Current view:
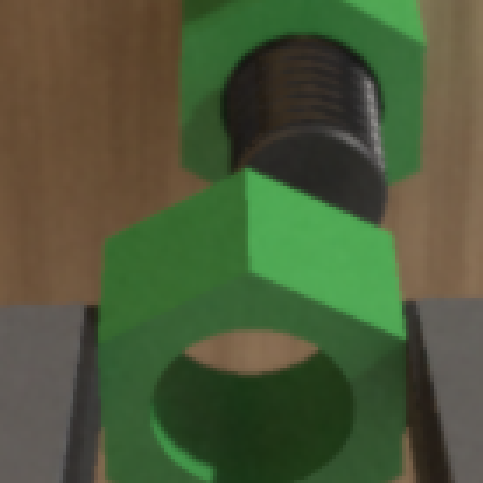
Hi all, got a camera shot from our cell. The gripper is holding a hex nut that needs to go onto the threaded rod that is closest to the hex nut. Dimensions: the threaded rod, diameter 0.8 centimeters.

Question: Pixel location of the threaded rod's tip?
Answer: [309, 198]
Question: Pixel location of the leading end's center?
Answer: [249, 297]
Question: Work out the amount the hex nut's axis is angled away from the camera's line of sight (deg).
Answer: 41.4°
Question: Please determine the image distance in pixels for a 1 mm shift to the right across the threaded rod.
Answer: 20.6
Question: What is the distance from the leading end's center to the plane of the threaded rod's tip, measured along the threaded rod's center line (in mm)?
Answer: 7.2 mm
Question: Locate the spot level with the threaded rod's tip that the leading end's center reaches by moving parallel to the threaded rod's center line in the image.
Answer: [247, 208]
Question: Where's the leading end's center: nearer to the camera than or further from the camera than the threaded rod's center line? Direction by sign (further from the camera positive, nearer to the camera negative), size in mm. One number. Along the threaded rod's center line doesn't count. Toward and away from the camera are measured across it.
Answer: 0.4
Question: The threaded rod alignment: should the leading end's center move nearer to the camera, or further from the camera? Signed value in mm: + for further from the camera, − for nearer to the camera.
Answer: -0.4
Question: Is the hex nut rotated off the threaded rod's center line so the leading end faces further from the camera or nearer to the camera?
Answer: Nearer
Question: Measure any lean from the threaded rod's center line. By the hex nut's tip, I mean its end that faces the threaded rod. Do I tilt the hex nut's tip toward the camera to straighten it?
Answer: No.
